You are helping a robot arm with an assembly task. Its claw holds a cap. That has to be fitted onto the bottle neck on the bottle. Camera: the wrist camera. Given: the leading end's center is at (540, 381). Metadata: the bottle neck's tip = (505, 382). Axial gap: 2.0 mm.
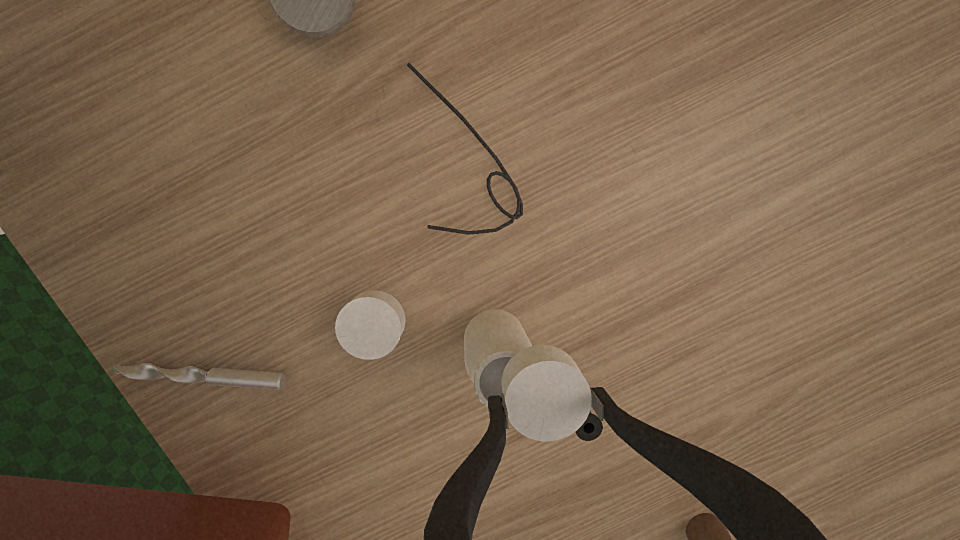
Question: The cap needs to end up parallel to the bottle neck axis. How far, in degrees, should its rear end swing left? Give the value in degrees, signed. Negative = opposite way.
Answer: -2.1

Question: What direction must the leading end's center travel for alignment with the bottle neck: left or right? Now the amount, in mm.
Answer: 16 mm left

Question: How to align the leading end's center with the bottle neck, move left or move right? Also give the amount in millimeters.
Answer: 16 mm left
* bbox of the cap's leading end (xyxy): [501, 344, 579, 417]
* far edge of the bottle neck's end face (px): (515, 409)
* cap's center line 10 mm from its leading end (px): (544, 391)
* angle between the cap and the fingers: 1.9 degrees
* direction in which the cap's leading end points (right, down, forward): [-0.02, -0.18, 0.98]
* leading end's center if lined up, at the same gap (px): (506, 384)
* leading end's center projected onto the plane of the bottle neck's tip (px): (539, 380)
